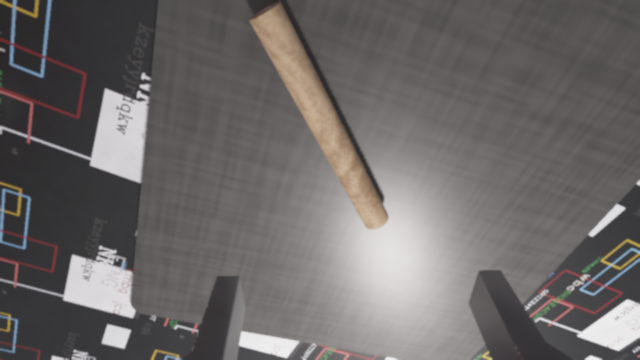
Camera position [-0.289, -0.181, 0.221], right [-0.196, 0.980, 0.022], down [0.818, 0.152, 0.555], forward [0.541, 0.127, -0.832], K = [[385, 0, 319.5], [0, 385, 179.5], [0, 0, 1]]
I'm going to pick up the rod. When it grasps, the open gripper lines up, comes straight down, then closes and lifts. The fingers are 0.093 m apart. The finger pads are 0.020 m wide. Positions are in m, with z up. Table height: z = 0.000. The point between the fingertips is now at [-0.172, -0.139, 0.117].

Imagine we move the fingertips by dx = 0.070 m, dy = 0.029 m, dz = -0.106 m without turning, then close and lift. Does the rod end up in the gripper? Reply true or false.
false
